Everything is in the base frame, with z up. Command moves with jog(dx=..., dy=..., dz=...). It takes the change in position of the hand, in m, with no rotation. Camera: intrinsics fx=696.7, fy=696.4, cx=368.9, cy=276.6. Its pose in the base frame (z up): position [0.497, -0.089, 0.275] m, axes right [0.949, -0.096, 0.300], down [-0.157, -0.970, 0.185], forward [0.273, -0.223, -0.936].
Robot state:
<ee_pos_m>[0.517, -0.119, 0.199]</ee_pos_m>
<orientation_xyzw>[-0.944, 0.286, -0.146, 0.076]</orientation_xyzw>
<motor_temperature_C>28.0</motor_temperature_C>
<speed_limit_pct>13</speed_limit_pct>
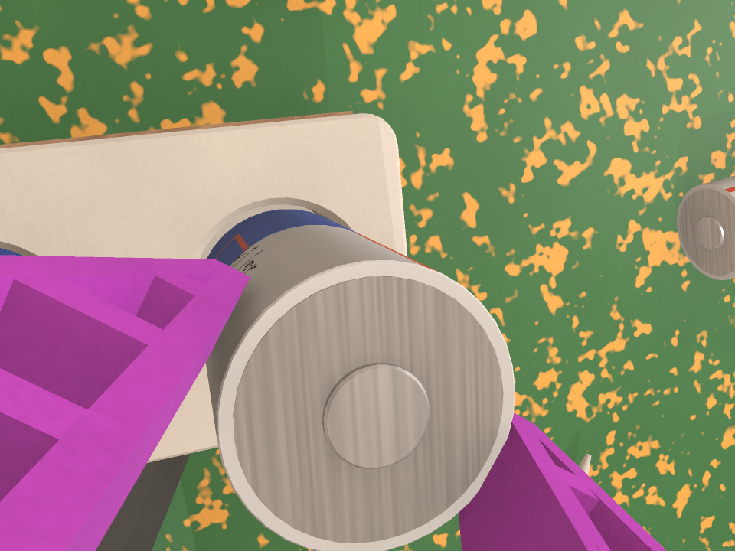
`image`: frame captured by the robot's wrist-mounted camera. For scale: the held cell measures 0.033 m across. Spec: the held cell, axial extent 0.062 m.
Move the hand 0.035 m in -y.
jog(dx=0.000, dy=-0.035, dz=0.000)
